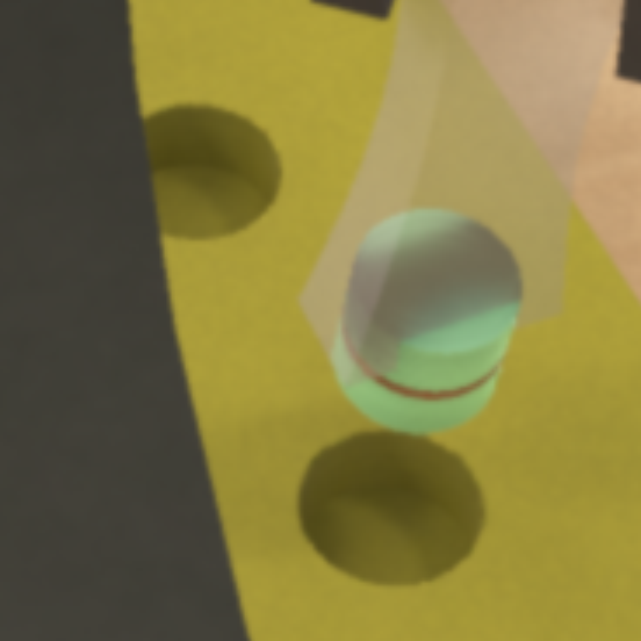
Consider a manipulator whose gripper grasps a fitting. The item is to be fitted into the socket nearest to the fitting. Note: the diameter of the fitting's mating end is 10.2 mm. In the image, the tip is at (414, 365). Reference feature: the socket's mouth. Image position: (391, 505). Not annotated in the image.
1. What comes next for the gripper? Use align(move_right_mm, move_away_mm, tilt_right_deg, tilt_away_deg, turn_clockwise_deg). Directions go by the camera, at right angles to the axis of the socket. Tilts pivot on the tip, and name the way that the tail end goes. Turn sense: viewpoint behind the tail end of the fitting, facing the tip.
align(-0.4, -4.3, -5, 3, 0)
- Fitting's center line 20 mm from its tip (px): (464, 183)
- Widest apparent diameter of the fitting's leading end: 158 px
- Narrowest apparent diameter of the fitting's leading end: 131 px
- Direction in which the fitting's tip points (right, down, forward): [-0.05, 0.58, 0.82]
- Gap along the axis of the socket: 9 mm
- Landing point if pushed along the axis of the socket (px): (404, 450)
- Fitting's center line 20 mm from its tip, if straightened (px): (436, 163)
